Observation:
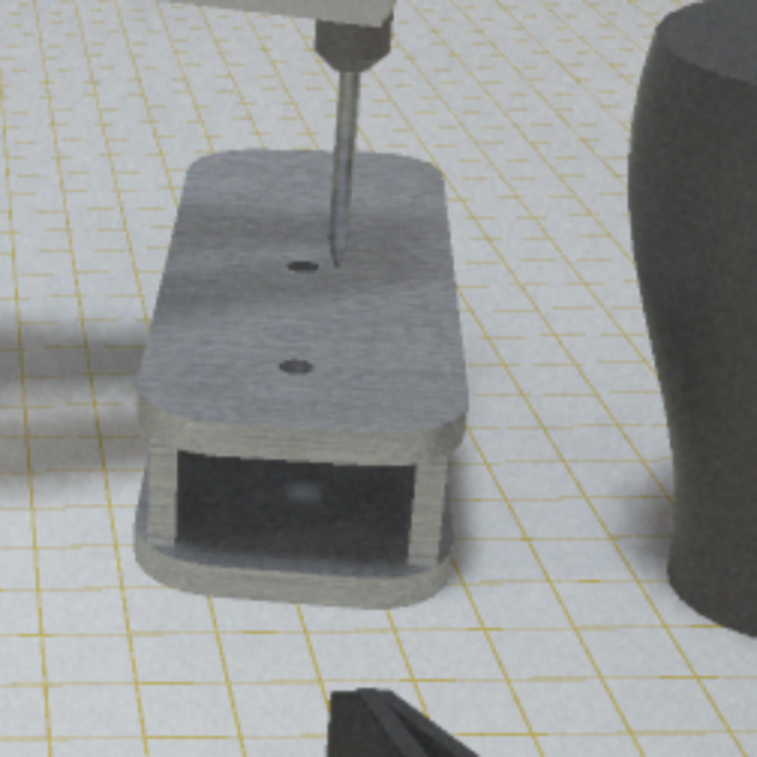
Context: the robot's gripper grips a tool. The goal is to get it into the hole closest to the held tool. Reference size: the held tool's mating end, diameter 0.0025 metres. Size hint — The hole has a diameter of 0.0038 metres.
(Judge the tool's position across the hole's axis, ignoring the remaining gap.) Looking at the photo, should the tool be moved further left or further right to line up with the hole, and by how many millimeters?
Further left, 4.0 mm

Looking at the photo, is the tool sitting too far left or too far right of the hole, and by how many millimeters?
Too far right, 4.0 mm

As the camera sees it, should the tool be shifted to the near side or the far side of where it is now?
the far side

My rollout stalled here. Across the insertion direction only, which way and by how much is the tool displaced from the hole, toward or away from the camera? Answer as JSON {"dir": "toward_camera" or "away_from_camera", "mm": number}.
{"dir": "toward_camera", "mm": 4.3}

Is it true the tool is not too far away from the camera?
Yes
